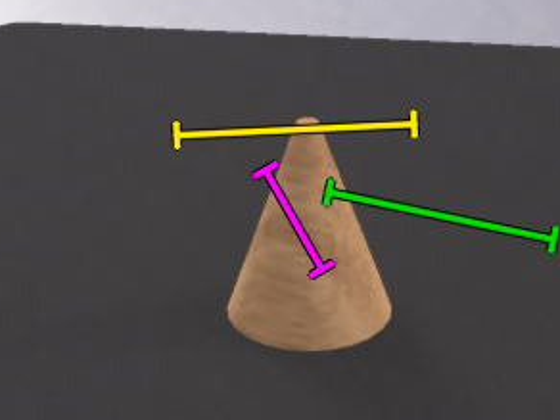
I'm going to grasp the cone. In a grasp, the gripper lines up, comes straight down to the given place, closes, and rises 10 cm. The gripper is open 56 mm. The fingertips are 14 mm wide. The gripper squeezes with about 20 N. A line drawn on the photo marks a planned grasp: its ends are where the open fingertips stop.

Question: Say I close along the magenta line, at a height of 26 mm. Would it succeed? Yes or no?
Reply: Yes
